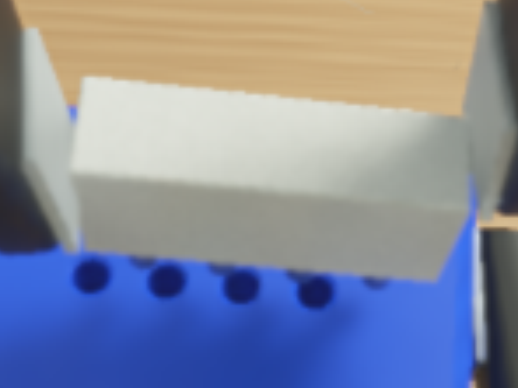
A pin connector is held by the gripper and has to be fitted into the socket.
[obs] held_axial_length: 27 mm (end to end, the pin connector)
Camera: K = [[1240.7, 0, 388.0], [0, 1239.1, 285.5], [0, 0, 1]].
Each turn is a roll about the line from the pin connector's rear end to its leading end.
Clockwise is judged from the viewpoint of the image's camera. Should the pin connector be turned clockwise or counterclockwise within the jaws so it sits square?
counterclockwise
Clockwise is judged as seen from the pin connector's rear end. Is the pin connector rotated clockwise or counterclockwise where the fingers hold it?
clockwise
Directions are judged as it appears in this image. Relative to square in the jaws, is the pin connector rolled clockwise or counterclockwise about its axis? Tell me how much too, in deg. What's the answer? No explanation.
clockwise, 8°
